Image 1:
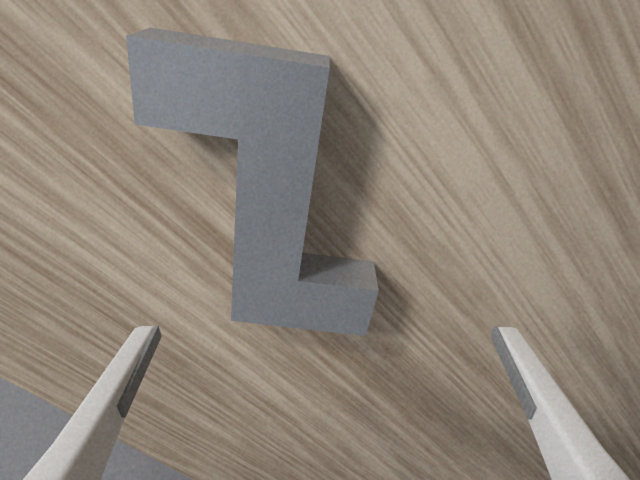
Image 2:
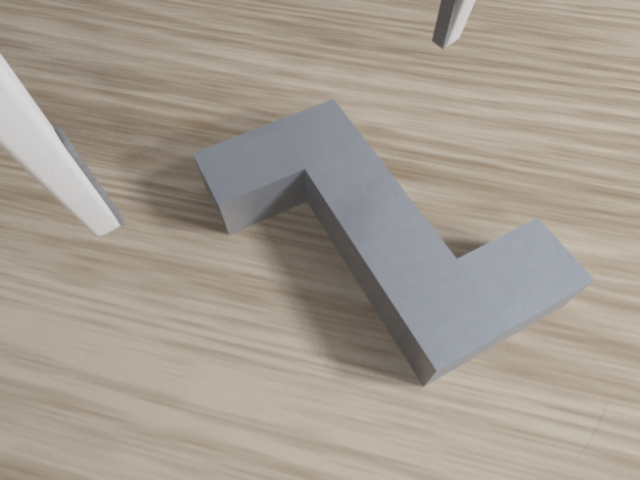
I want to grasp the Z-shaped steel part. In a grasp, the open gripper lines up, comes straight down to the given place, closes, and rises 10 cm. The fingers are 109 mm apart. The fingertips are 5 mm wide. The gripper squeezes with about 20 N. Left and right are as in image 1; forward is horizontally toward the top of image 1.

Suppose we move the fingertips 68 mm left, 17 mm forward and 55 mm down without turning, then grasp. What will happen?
A finger hits the Z-shaped steel part on the way in.

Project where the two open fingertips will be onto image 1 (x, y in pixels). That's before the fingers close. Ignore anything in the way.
(35, 205) and (294, 204)

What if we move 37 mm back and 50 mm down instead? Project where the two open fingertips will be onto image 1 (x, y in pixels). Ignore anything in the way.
(211, 311) and (439, 311)

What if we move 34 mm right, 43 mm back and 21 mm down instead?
(276, 367) and (532, 368)
